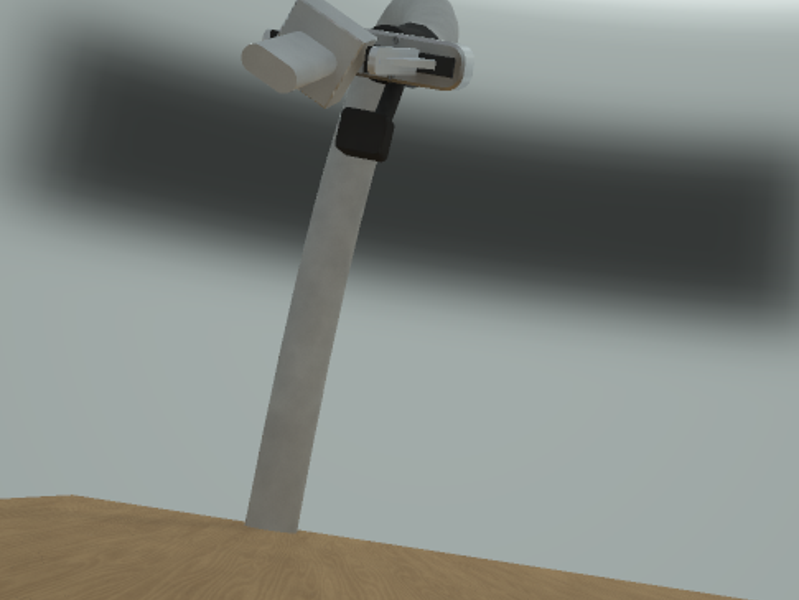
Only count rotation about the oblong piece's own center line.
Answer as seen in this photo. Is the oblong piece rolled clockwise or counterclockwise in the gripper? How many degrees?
Clockwise, 26°
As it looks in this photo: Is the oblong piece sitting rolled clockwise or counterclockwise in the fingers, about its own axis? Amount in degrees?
Clockwise, 26°
